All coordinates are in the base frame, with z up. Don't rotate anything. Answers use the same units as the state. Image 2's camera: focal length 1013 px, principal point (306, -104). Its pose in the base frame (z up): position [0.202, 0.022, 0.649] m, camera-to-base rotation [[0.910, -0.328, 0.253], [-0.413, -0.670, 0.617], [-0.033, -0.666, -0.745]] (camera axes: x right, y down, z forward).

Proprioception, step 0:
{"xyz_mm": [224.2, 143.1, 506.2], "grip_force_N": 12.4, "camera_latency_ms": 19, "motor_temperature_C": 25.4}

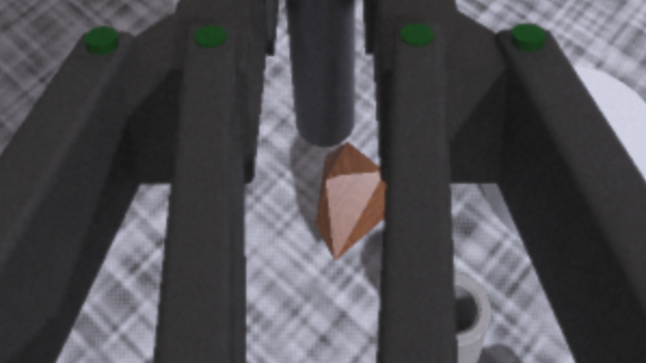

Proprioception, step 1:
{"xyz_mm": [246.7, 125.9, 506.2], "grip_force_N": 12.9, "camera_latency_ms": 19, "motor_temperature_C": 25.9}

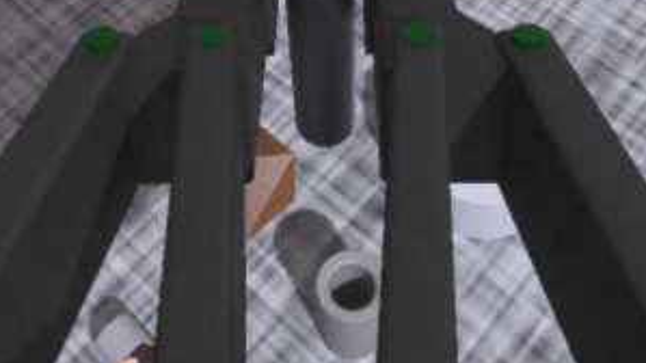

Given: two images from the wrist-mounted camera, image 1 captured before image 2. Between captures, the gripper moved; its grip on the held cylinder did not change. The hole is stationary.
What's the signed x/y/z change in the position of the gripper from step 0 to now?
[22.5, -17.2, 0.0]
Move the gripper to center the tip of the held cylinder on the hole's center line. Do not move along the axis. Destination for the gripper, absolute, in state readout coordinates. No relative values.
[251.6, 123.1, 506.2]
